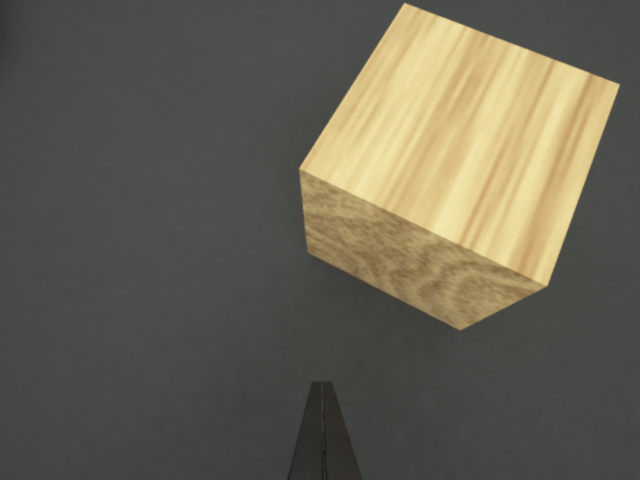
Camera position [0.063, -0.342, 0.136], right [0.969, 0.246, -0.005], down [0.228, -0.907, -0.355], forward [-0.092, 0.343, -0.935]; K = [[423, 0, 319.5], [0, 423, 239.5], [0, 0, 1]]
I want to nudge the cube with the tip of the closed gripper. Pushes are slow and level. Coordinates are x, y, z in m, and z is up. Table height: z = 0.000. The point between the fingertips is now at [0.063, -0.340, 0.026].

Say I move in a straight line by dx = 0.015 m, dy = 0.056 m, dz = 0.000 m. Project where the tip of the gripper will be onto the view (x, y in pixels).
[421, 206]

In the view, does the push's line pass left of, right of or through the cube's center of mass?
Through it

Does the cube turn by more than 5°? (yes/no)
no
